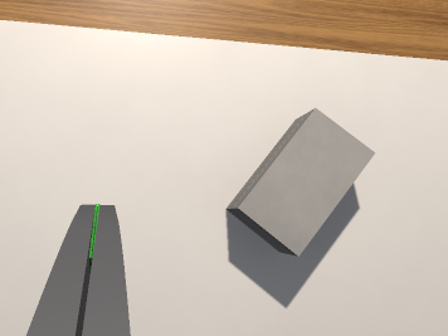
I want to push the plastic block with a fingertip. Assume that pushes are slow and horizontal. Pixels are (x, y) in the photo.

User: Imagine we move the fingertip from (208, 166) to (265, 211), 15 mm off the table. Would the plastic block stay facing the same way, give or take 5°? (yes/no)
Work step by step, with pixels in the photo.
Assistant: In the photo, it goes mostly right.
The center of mass is at (297, 182).
The push's line passes below the center of mass.
Pushing right, below the center of mass, turns it counterclockwise.
Answer: no
